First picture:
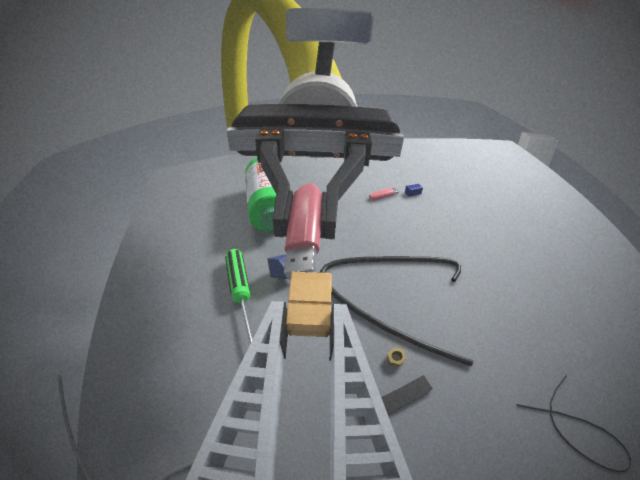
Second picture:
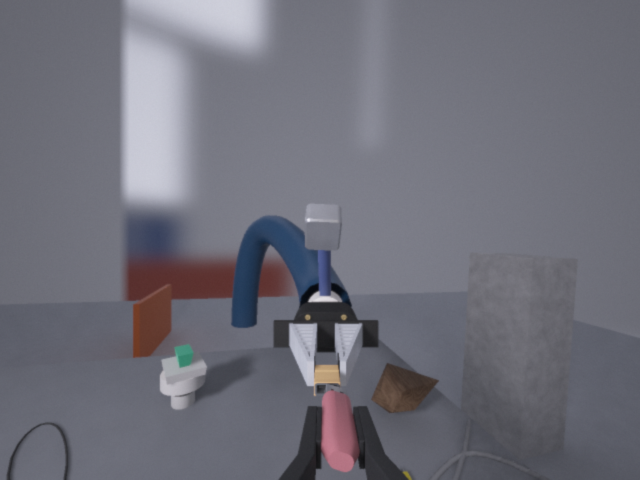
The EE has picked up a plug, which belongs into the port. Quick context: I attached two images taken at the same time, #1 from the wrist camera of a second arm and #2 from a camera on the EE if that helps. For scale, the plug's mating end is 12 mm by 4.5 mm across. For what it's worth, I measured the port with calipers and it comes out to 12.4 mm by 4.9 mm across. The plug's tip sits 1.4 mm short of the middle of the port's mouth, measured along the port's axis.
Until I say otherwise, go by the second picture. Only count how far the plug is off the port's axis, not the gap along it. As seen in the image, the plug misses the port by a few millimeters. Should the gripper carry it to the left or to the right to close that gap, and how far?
To the left, 5 mm
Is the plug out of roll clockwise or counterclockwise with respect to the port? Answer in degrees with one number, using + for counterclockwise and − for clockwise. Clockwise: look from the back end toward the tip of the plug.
-17
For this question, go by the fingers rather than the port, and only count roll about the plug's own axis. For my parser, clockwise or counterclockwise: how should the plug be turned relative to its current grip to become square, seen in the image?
counterclockwise
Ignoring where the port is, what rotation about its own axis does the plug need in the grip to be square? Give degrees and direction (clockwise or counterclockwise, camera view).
17° counterclockwise
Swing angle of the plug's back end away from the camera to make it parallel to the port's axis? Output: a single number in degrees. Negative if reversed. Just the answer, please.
+3
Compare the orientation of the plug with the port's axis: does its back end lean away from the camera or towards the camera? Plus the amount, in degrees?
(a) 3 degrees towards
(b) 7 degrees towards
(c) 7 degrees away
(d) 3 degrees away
a
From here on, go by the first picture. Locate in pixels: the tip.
(299, 274)
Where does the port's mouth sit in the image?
(311, 277)
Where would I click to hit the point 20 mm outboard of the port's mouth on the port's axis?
(313, 241)
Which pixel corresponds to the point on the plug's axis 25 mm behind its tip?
(304, 228)
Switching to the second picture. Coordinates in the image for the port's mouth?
(327, 389)
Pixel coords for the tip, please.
(335, 390)
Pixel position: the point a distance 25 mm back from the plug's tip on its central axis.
(337, 416)
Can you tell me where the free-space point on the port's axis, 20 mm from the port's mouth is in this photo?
(327, 411)
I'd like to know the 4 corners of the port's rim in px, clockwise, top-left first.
(316, 385), (337, 385), (337, 393), (316, 393)
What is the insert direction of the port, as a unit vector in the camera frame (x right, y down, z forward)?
[0.00, 0.00, 1.00]
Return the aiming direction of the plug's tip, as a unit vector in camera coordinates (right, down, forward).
[0.01, 0.06, 1.00]
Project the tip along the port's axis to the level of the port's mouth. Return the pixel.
(335, 388)
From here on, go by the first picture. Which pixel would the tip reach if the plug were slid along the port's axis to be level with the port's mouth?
(299, 277)
